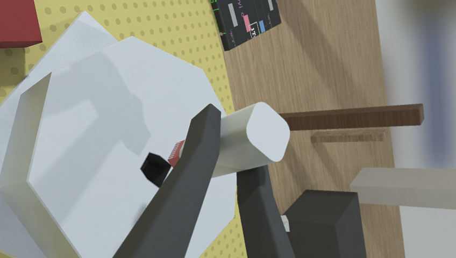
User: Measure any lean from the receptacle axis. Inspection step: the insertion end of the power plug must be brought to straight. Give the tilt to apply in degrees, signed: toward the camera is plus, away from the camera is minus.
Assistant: 4.2°
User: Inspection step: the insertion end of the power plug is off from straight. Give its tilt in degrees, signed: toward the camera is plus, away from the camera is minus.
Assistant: -4.2°
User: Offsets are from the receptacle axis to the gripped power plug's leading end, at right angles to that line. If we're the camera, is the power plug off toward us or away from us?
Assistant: toward us
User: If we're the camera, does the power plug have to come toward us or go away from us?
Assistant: away from us
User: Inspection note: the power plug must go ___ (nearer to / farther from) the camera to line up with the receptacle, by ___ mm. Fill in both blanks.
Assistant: Farther from, 2.8 mm
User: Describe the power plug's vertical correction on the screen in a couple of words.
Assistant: Move it down
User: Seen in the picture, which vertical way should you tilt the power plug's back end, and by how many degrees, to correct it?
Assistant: Down, 4.1°
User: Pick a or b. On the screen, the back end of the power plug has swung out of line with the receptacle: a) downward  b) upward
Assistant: b
